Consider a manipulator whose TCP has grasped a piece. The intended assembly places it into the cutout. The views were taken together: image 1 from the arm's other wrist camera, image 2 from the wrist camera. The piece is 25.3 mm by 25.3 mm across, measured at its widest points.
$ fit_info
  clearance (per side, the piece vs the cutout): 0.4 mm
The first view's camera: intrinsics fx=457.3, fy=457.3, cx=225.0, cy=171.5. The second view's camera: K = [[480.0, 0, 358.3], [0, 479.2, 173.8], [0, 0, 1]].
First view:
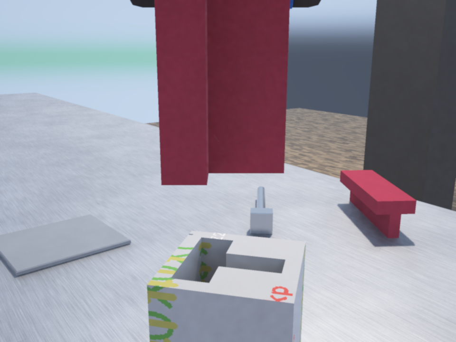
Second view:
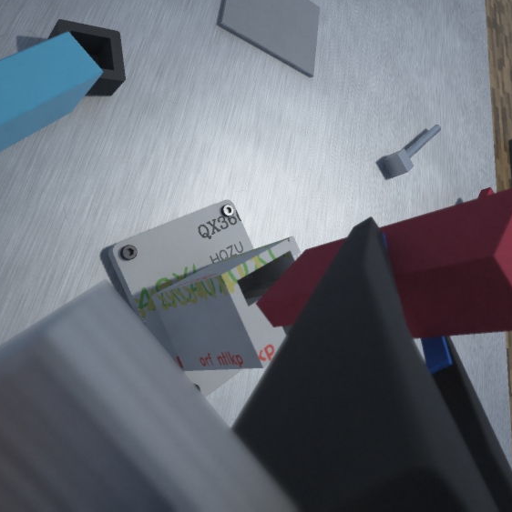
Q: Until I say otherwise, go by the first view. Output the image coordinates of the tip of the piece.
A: (225, 169)
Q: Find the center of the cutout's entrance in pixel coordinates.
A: (234, 260)
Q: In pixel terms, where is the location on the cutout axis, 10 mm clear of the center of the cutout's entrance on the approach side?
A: (234, 225)
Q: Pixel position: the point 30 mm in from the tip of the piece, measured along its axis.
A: (225, 29)
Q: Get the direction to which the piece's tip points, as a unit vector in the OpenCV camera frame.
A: [0.00, 0.97, 0.26]
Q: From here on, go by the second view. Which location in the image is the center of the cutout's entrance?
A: (279, 297)
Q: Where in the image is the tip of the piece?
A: (305, 306)
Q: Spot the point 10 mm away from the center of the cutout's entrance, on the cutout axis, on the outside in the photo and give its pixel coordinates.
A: (296, 293)
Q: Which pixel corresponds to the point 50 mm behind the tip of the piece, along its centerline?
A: (434, 284)
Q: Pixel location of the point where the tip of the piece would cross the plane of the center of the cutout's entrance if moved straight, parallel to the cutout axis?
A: (254, 315)
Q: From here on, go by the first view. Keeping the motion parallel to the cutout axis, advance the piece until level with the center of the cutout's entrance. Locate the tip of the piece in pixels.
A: (225, 283)
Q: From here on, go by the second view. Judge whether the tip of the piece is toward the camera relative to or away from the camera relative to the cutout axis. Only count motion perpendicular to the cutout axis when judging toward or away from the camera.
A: toward
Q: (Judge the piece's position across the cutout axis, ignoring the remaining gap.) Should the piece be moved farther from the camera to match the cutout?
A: Yes
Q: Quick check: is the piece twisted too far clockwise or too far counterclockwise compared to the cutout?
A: counterclockwise
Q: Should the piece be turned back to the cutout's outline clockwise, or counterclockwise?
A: clockwise
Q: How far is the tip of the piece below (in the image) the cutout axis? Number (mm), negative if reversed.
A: 5
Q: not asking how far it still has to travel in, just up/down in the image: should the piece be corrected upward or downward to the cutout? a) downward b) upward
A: b
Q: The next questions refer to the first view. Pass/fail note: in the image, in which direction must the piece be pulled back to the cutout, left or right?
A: Right
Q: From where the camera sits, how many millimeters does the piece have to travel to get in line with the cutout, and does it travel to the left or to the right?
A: 2 mm, to the right
